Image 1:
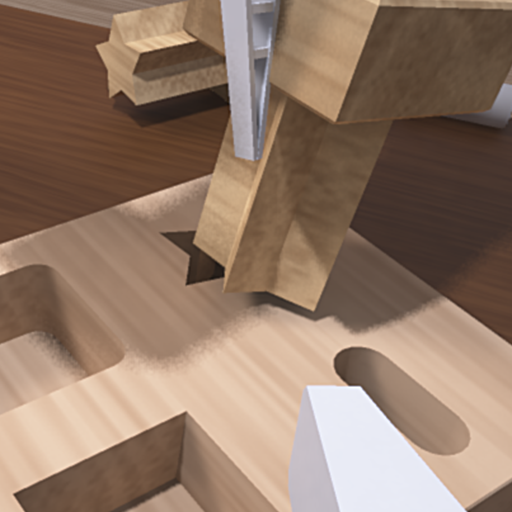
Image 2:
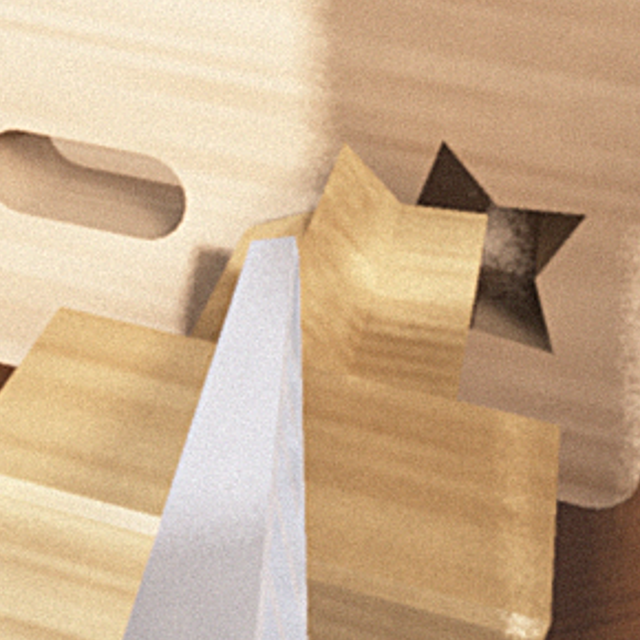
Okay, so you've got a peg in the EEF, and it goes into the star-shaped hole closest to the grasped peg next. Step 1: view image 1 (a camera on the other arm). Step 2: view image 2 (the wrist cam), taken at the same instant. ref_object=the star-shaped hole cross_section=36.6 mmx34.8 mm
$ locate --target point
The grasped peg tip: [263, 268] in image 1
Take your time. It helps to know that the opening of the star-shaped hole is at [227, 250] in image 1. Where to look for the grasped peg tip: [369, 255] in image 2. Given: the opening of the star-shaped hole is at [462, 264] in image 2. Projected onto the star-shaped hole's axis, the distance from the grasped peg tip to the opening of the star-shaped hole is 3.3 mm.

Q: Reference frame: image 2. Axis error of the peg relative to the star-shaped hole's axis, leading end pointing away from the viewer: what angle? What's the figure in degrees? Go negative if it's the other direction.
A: -10

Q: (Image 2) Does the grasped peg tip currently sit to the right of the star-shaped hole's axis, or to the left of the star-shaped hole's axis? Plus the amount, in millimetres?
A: 13 mm left

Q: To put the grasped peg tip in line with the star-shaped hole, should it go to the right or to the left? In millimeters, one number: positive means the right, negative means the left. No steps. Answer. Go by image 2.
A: 13
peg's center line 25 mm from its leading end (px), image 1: [294, 179]
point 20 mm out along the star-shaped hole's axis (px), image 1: [239, 186]
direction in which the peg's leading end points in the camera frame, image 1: [-0.19, 0.79, 0.58]
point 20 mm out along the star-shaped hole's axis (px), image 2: [447, 327]
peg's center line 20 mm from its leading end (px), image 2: [341, 341]
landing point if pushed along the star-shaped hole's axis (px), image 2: [373, 246]
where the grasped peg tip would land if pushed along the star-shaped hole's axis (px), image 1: [260, 278]
